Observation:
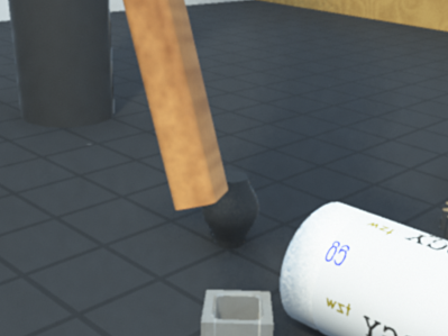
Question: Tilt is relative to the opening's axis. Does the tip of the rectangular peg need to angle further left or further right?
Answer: Further left
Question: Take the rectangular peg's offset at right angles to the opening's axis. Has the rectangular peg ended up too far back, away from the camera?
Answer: Yes
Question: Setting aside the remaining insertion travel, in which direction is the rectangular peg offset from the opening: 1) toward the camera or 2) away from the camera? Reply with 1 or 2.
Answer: 2
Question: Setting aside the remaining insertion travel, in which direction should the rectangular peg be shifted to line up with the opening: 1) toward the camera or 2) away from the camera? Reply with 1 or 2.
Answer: 1
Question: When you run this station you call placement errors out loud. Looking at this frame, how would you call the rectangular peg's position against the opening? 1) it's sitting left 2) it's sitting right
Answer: 1
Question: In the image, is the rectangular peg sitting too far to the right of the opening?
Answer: No
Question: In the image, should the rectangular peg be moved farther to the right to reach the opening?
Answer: Yes
